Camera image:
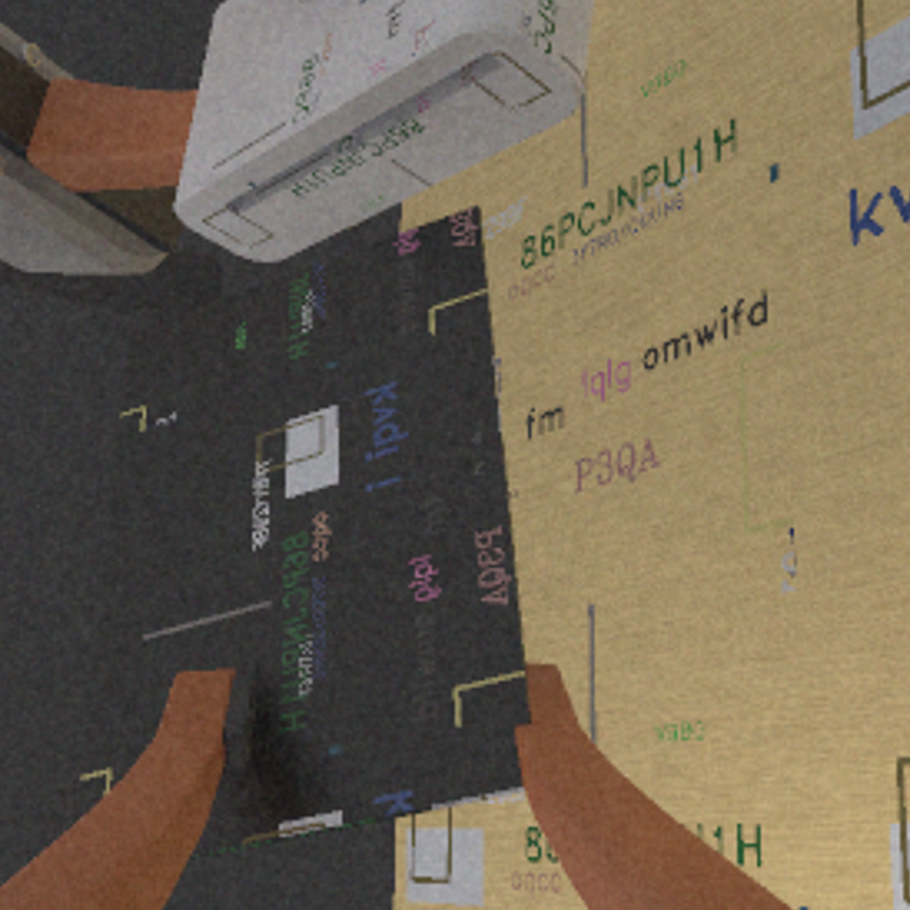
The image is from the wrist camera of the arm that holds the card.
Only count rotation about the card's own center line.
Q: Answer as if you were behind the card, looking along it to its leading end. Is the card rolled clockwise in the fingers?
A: No

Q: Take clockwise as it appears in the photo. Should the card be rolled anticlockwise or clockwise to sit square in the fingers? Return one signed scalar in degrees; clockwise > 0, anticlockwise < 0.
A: +23

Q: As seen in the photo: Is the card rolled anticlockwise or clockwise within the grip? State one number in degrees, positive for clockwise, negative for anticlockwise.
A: -23

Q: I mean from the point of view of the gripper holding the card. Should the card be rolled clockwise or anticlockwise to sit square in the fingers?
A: Clockwise
